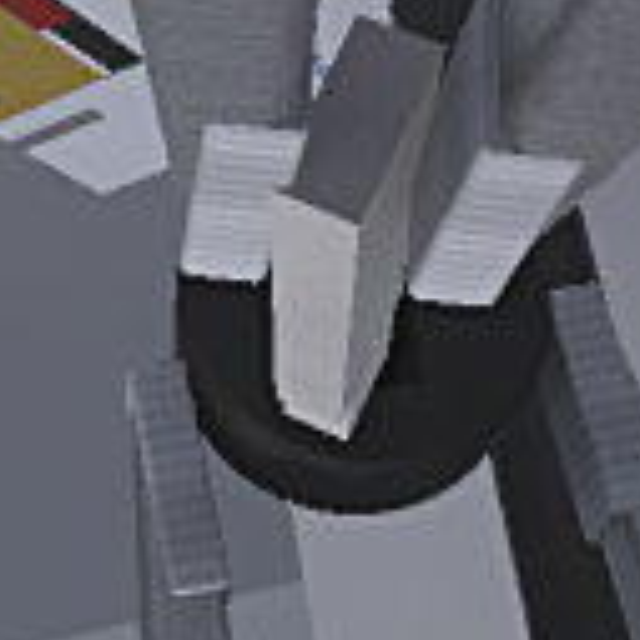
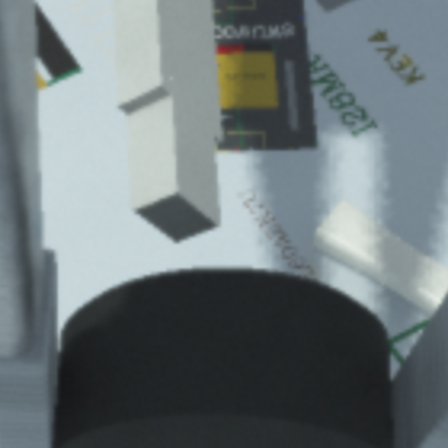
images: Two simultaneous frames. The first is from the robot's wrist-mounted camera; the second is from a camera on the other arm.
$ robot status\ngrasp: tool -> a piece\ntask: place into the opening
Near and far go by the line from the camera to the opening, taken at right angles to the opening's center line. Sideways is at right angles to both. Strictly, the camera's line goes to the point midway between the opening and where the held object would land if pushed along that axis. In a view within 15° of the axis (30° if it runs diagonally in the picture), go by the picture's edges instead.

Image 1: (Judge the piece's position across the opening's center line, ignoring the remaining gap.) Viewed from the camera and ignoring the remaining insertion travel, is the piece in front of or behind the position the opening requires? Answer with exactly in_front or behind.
in_front
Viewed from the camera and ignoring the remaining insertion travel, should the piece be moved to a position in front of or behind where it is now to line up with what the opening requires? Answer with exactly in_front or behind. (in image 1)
behind
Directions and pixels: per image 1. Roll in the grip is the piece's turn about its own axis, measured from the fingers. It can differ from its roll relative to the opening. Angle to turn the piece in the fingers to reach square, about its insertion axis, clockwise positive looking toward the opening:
-20°
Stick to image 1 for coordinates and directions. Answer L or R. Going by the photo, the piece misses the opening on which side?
L
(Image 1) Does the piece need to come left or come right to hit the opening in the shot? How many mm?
Right, 3.1 mm
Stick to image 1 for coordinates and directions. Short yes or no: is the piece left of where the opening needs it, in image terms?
Yes
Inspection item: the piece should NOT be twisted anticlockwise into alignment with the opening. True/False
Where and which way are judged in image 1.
False
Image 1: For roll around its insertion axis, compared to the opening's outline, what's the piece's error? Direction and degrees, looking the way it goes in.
Clockwise 32°
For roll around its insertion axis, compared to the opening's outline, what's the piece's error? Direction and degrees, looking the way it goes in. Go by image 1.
Clockwise 32°
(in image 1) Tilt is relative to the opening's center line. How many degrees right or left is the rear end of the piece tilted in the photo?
4° left.
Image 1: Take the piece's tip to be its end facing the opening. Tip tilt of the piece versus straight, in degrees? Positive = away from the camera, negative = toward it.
+2°
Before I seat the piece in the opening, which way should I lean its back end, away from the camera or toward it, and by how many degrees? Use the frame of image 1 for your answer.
Away from the camera, by 2 degrees.
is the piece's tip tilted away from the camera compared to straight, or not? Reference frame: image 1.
yes
